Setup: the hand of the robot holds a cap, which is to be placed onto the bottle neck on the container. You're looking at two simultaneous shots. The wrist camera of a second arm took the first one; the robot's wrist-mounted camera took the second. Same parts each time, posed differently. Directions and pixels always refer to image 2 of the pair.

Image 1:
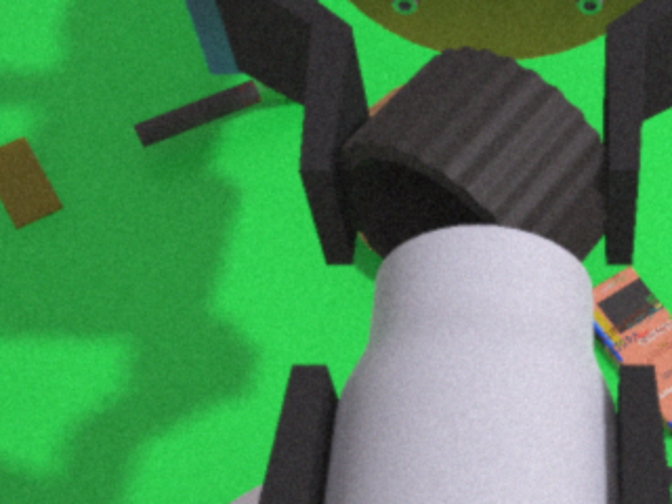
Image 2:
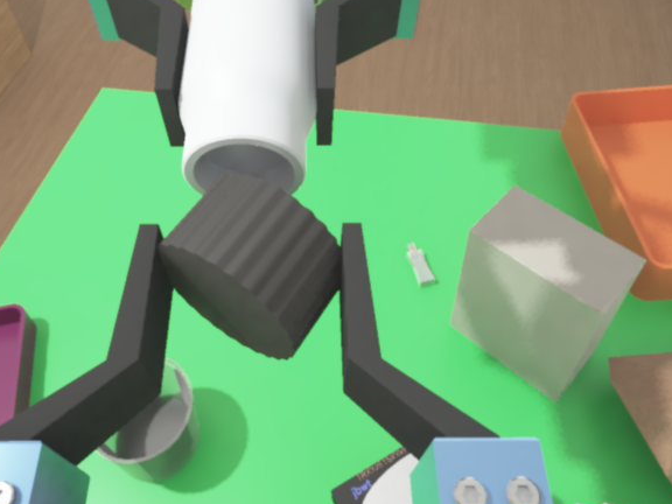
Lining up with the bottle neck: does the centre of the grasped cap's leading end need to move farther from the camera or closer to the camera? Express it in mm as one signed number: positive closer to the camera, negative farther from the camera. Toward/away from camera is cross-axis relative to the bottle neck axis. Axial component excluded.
4.7

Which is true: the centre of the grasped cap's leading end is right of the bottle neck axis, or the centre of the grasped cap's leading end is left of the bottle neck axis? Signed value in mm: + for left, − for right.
-8.2

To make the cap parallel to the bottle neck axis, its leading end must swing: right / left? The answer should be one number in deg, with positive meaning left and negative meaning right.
33

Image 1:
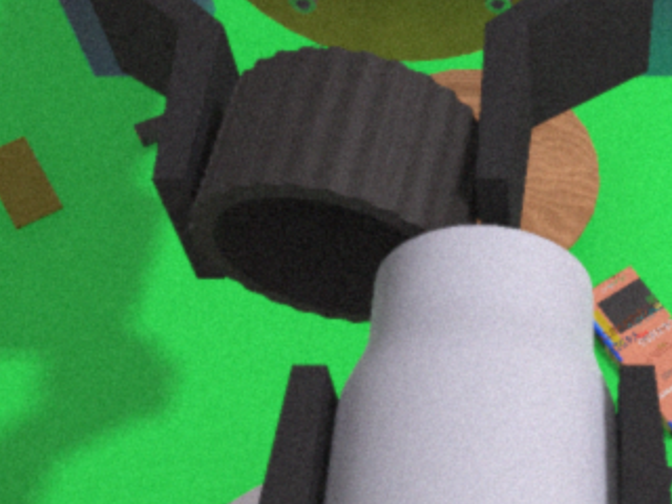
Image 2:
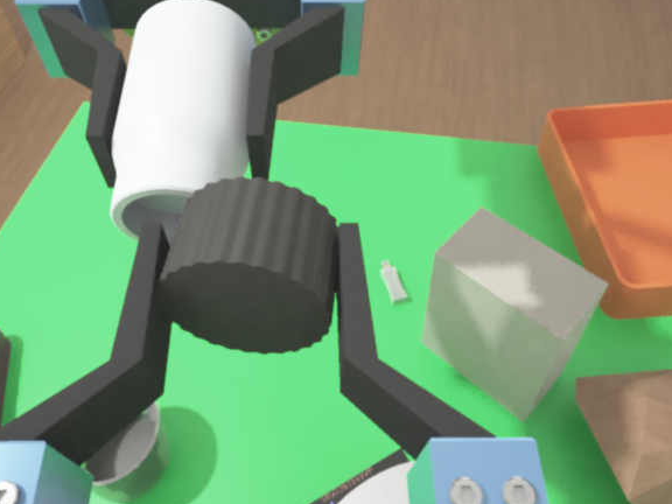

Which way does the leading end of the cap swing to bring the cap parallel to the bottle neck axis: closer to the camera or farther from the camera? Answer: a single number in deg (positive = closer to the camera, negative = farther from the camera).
5

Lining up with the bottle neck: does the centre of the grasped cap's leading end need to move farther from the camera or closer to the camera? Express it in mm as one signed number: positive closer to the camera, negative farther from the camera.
-4.7

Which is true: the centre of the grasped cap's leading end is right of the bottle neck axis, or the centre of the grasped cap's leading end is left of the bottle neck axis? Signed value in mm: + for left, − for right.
-19.7

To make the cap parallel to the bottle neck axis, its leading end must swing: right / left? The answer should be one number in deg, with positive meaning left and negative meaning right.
9

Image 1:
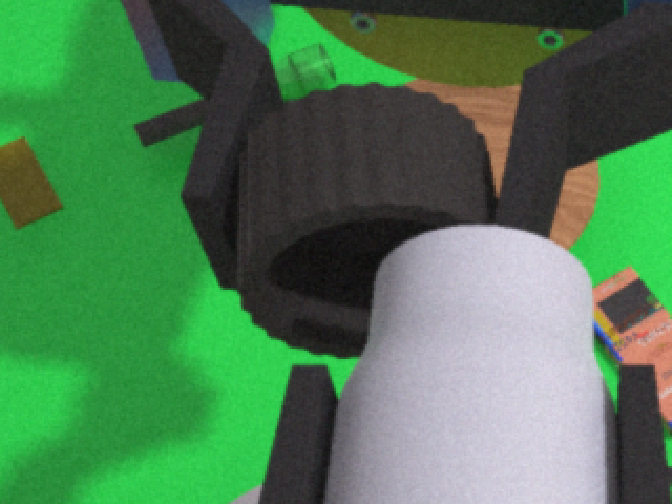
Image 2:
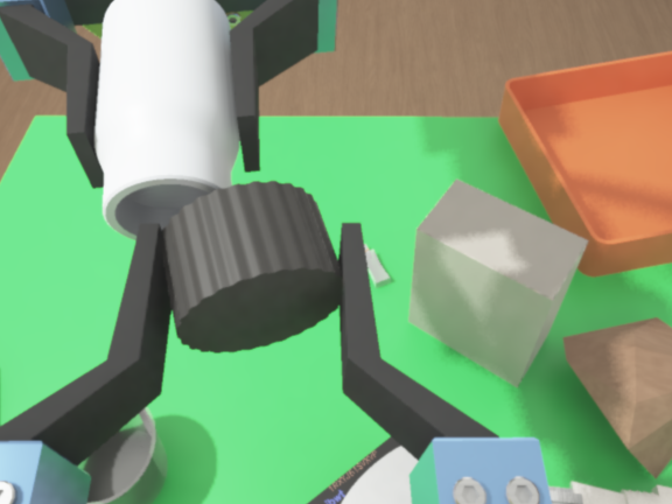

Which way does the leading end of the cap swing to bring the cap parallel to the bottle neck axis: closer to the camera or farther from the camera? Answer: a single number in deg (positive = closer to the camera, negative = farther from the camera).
1

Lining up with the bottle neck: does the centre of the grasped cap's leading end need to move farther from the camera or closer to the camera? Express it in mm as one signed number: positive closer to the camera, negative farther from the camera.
3.0

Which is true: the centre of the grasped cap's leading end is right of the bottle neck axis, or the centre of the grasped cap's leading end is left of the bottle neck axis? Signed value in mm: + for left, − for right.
-15.2

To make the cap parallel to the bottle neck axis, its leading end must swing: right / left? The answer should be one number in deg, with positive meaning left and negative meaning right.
-9

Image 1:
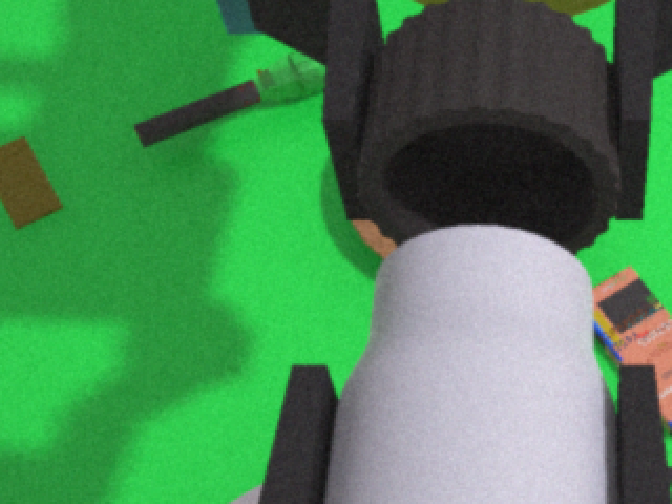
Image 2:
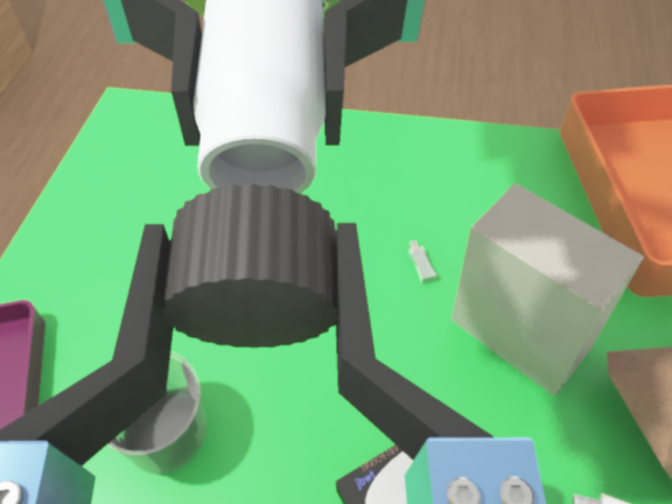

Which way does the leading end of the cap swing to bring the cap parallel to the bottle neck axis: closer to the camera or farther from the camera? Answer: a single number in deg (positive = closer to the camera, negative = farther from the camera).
0

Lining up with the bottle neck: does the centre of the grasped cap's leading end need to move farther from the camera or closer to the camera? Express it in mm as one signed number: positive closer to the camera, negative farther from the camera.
0.0

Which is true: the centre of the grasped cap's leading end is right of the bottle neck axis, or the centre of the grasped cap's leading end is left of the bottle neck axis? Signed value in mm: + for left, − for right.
0.0

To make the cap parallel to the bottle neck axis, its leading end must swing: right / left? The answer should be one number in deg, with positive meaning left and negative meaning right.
0

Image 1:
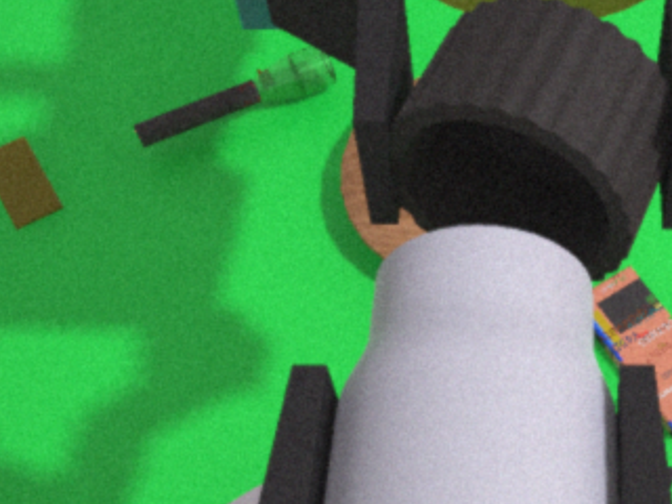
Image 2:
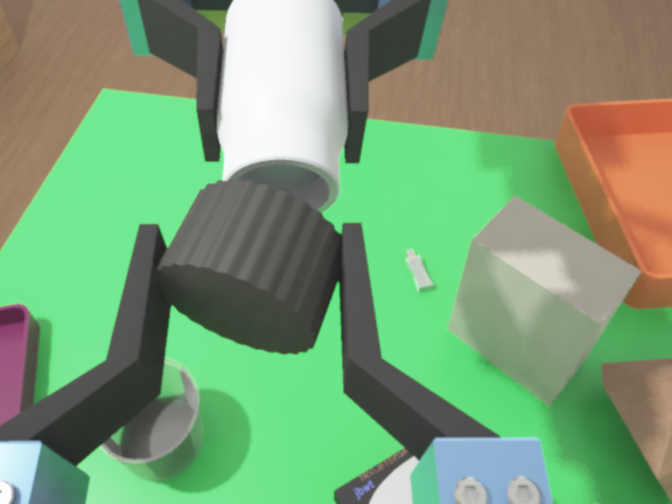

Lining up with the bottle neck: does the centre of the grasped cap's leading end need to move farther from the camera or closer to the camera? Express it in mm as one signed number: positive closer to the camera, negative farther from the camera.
-2.9

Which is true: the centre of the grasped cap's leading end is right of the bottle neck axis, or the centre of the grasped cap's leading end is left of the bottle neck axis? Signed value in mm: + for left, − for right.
2.3

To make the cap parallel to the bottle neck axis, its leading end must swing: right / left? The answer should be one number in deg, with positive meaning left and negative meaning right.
20

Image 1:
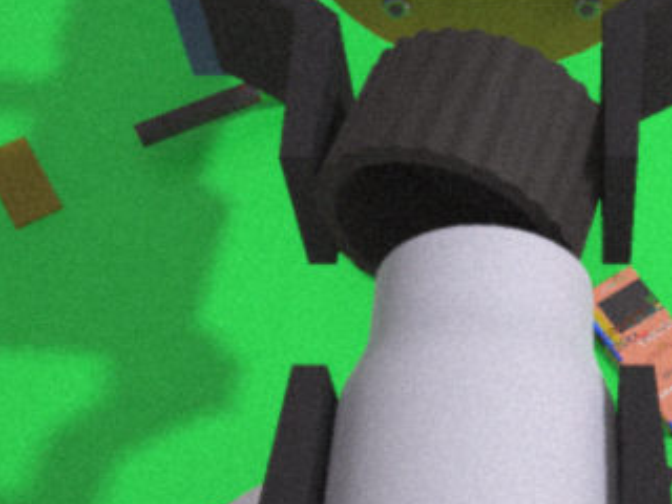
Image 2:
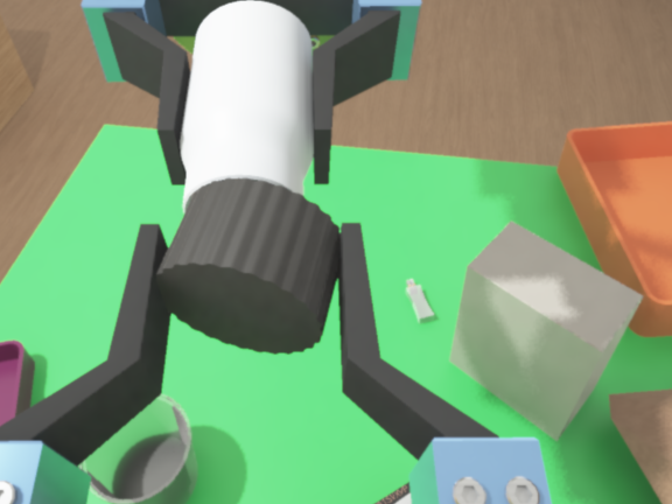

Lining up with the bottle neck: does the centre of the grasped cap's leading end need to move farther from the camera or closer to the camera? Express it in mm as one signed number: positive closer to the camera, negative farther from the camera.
-2.8

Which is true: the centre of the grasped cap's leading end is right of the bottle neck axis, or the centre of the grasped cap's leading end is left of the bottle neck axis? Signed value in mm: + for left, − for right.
-5.3

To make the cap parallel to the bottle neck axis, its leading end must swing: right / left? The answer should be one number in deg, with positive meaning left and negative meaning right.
15
